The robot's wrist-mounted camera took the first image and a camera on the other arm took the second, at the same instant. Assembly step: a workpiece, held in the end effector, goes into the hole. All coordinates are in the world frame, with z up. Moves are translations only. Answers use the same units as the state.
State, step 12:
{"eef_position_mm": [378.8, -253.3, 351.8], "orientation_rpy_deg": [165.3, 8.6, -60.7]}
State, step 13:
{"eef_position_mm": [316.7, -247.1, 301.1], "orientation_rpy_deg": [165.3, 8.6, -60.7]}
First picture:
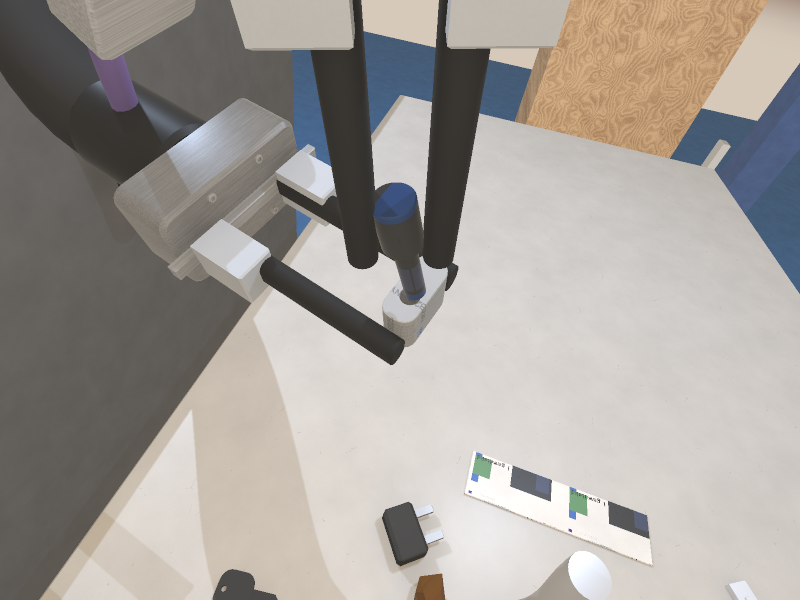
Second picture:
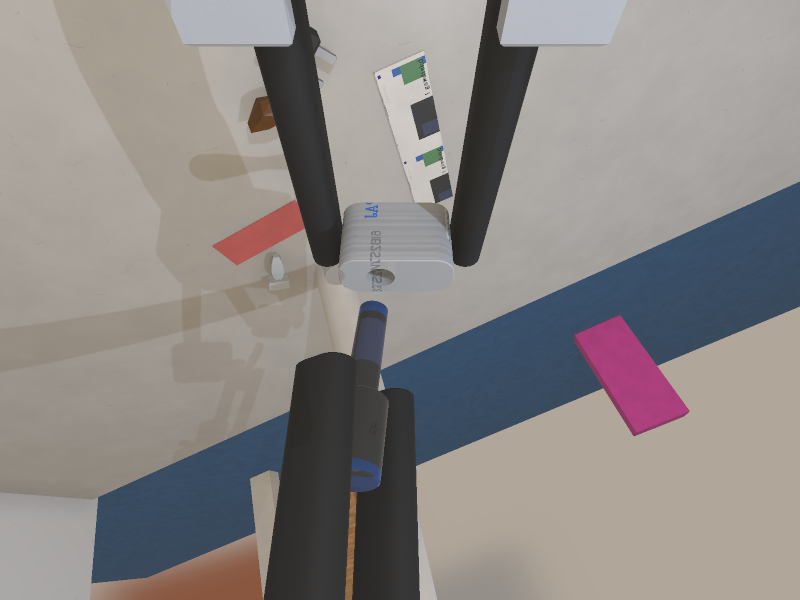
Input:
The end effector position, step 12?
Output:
[378.8, -253.3, 351.8]
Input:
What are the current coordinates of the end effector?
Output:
[316.7, -247.1, 301.1]
